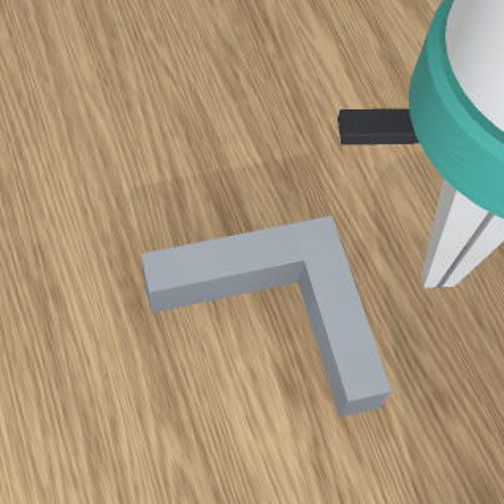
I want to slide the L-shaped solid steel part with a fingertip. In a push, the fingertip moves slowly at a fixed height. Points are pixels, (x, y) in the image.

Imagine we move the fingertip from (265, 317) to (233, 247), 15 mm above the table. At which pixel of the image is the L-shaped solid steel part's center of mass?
(282, 292)

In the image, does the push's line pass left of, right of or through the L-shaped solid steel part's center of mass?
Left of it

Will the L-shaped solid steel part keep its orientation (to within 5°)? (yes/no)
no
